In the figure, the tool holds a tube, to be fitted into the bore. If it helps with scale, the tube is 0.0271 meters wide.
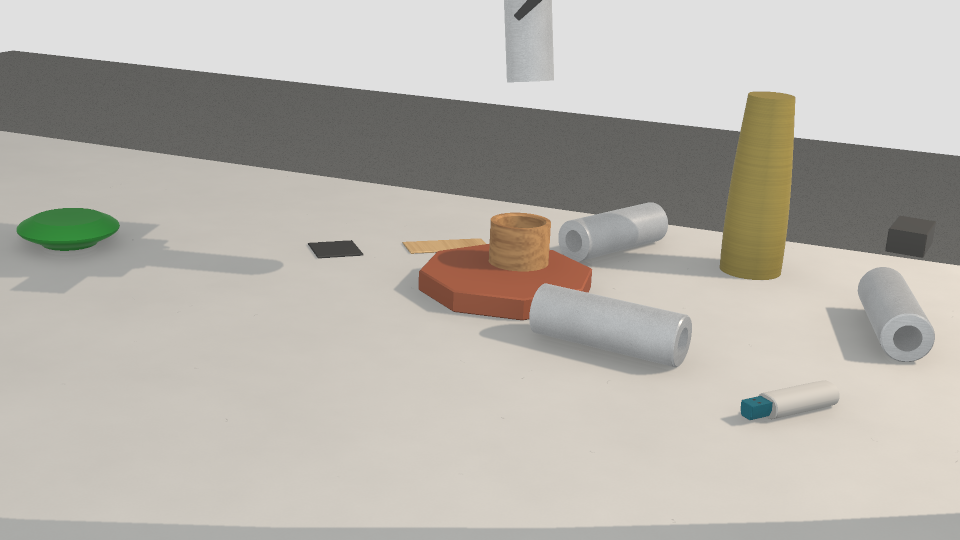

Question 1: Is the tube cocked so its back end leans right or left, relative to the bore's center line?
Left

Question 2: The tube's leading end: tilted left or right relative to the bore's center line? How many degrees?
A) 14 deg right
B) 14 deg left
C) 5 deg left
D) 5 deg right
D

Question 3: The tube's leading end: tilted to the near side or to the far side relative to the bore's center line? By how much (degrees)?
Near side, 8 deg

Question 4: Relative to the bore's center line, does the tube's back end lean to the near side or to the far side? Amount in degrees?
Far side, 8 deg

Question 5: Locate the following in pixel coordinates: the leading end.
[530, 81]

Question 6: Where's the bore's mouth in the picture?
[520, 220]

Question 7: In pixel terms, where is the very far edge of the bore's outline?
[521, 214]

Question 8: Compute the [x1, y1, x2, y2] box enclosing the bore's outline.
[497, 214, 544, 227]

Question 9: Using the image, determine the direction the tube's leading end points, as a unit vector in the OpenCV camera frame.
[0.04, 0.98, 0.18]

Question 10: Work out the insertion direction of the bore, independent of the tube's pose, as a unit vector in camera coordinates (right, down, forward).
[-0.04, 0.95, 0.31]

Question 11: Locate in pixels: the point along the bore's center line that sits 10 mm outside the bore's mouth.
[521, 204]

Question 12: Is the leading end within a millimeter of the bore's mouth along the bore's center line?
No

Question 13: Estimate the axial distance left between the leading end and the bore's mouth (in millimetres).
82.6 mm

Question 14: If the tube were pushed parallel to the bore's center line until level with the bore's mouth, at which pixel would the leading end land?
[522, 220]
